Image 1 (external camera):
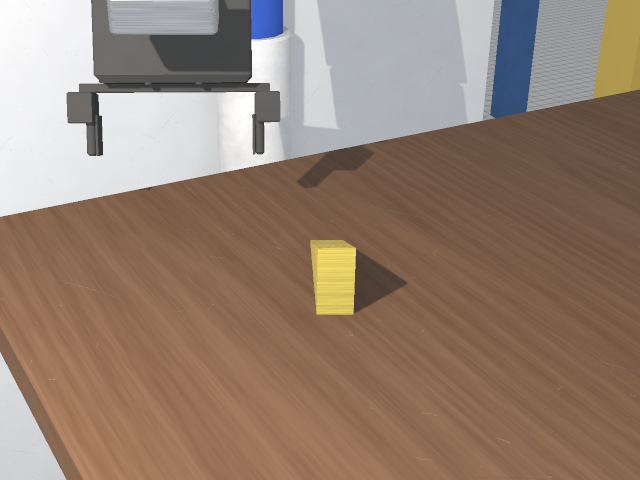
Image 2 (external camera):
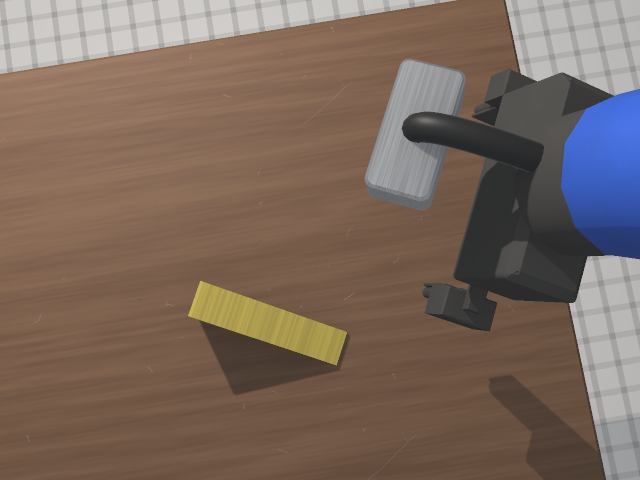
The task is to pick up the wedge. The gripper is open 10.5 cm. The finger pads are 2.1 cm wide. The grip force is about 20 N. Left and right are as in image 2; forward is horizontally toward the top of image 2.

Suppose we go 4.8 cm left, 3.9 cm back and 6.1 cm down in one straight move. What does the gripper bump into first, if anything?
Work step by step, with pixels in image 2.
Path of the gripper's tip: (462, 204) to (377, 279)
Height above the table: 4.9 cm to -1.2 cm
After 6.6 cm, a finger hits the table at (432, 191).
Answer: The table
